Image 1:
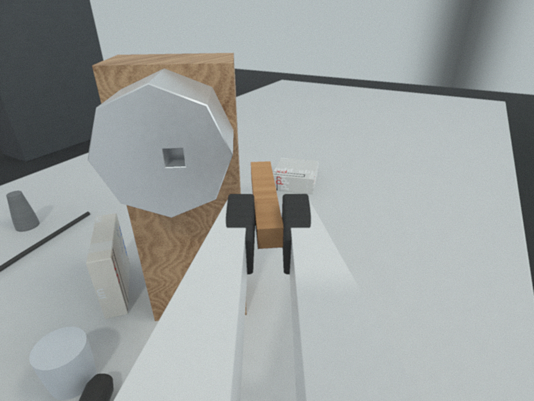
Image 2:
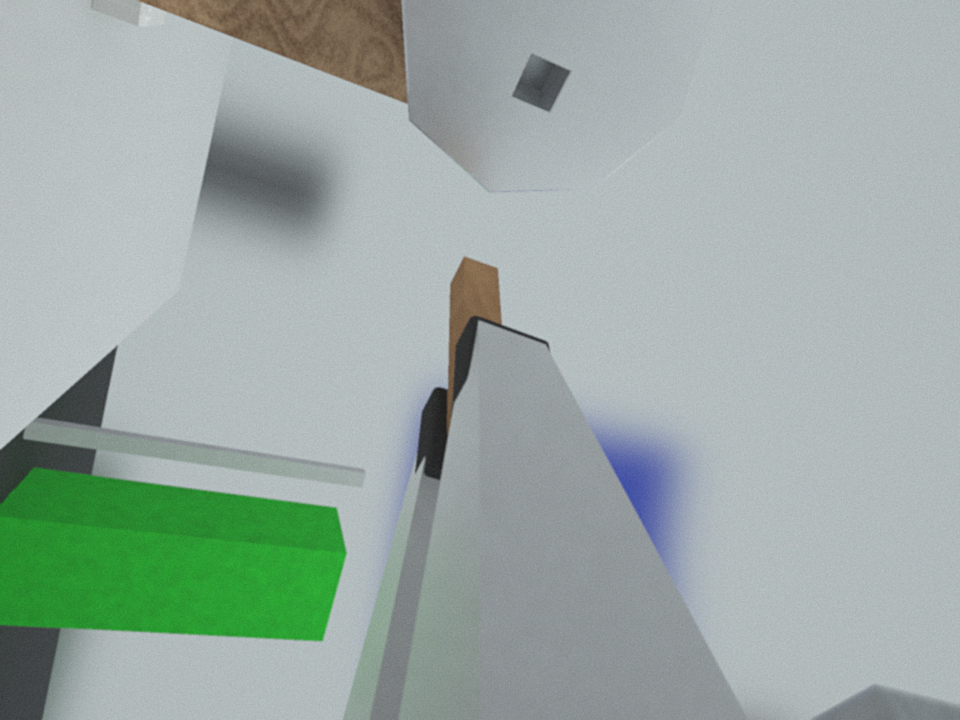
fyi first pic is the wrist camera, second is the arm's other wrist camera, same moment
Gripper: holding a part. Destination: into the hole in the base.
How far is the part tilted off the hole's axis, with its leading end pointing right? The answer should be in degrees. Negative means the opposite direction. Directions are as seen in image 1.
-1
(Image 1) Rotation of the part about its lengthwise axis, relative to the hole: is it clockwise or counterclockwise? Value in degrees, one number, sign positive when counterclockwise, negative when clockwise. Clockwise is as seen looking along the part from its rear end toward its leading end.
0
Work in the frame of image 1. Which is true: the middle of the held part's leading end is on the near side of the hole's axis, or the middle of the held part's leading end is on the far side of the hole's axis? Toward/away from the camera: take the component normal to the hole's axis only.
near side
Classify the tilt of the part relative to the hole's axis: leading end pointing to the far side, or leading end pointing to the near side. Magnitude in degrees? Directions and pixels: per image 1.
near side, 5°
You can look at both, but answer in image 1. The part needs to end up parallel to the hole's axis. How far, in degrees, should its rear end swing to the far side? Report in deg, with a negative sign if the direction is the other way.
-5
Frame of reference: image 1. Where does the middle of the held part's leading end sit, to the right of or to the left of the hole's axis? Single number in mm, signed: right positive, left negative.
38.0
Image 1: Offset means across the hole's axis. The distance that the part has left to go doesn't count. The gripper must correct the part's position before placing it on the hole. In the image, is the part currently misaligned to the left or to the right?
To the right
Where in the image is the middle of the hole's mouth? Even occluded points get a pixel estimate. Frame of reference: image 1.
(174, 157)
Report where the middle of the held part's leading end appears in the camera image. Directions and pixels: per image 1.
(260, 170)
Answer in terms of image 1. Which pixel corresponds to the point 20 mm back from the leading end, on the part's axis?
(264, 196)
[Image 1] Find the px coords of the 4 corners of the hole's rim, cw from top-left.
(162, 148), (182, 148), (185, 166), (165, 167)
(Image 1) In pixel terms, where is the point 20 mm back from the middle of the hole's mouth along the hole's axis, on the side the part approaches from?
(166, 176)
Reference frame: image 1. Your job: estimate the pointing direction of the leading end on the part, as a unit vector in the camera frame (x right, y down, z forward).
[-0.09, -0.57, 0.82]
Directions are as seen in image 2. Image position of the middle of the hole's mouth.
(540, 84)
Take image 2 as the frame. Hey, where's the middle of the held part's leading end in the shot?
(473, 276)
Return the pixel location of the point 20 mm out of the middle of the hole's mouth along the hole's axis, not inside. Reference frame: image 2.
(559, 128)
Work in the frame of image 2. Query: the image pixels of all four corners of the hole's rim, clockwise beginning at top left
(531, 54), (570, 71), (549, 112), (511, 97)
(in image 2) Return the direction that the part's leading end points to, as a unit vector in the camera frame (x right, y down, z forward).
[-0.02, -0.71, 0.71]
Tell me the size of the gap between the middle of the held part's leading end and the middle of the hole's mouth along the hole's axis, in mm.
16.9 mm
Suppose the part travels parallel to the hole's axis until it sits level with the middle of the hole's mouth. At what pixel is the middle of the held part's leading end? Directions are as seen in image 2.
(467, 233)
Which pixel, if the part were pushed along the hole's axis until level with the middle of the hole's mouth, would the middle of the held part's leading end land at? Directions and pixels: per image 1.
(258, 155)
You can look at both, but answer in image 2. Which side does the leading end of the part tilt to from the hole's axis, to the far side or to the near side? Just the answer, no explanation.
far side
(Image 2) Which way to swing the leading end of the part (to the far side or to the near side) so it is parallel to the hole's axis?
near side
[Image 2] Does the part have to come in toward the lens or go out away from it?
in
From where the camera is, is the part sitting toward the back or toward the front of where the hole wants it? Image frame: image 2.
back
